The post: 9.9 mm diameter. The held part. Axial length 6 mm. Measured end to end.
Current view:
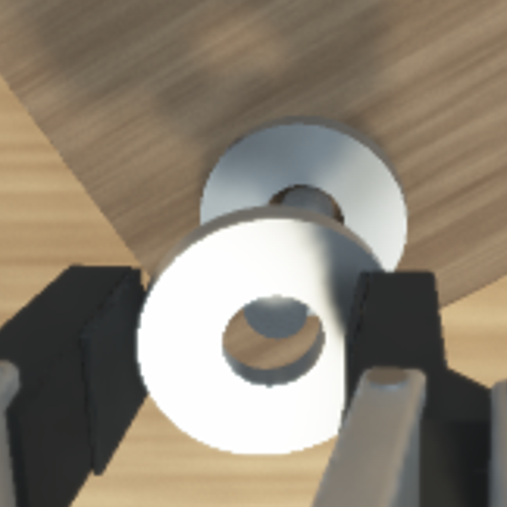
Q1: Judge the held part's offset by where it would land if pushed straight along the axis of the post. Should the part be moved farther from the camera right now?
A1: Yes

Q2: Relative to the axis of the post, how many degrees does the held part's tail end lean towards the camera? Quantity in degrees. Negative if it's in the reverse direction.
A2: 5

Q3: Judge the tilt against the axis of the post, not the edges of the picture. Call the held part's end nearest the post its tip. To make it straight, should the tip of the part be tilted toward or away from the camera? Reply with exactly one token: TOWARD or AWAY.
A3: TOWARD

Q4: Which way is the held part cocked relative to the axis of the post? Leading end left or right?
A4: left

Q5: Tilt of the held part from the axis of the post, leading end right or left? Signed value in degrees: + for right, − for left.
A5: -14
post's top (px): [275, 310]
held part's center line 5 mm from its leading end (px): [273, 339]
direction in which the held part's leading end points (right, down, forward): [-0.22, -0.39, 0.89]
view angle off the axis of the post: 28 degrees
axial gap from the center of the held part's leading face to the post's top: 8 mm
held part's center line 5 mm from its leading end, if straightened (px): [264, 340]
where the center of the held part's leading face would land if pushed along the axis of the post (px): [277, 300]
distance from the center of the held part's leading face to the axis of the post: 2 mm
